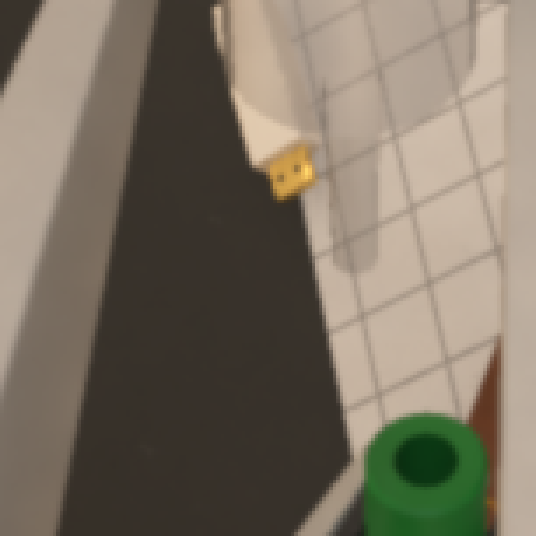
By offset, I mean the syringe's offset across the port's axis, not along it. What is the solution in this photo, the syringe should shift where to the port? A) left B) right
B

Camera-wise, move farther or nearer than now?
Nearer

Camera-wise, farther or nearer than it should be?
Farther

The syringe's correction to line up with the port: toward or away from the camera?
Toward
